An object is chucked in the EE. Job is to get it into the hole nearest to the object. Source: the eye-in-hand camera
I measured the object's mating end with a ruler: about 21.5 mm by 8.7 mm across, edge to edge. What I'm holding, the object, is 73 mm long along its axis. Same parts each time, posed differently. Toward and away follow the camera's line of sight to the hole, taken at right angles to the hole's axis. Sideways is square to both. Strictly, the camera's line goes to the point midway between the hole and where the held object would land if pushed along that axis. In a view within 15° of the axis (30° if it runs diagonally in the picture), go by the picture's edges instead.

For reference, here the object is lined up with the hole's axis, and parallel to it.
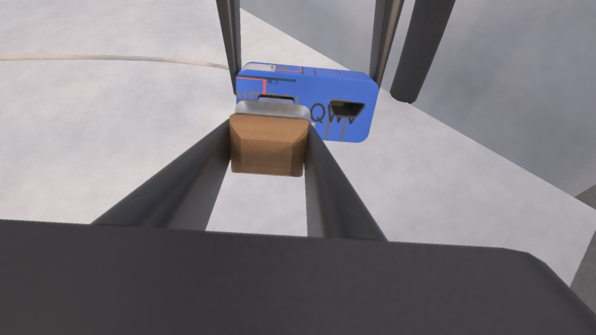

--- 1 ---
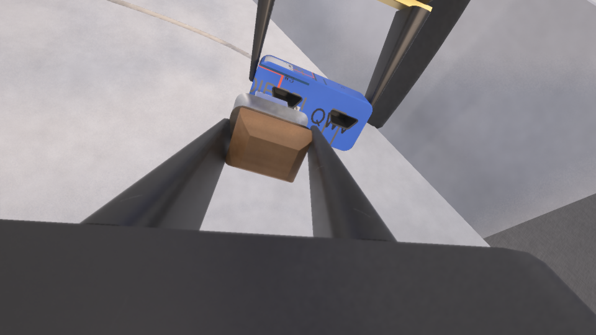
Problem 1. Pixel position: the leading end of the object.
(269, 102)

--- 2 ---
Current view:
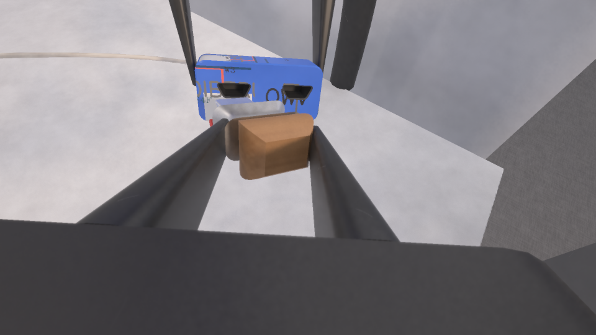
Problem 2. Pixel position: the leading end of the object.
(231, 104)

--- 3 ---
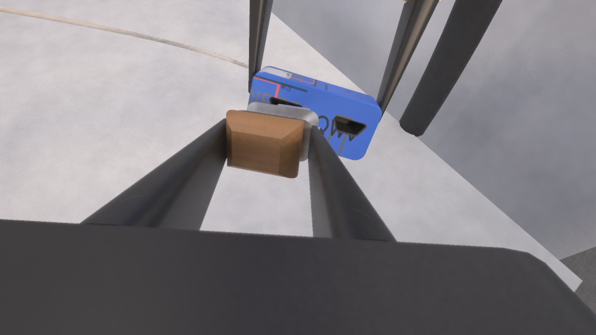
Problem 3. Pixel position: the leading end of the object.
(293, 112)

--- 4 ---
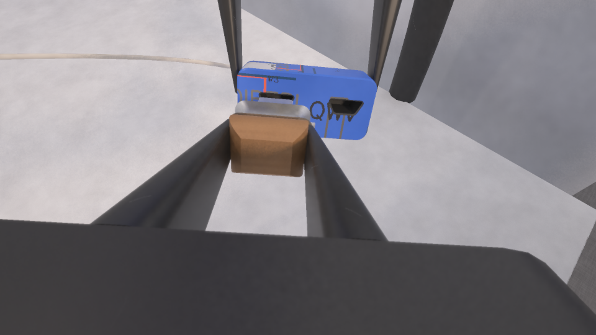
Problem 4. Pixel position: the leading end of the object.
(275, 104)

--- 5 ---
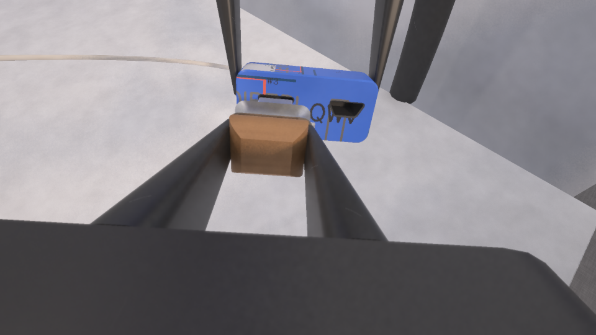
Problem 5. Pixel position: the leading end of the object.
(275, 104)

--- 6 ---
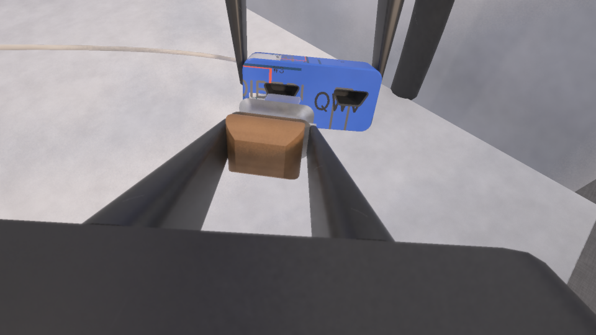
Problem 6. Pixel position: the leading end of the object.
(284, 101)

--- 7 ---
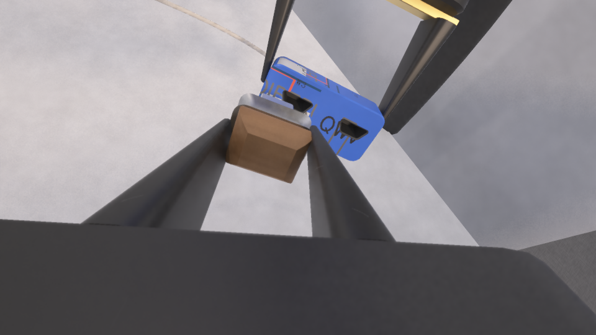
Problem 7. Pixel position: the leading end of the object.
(275, 104)
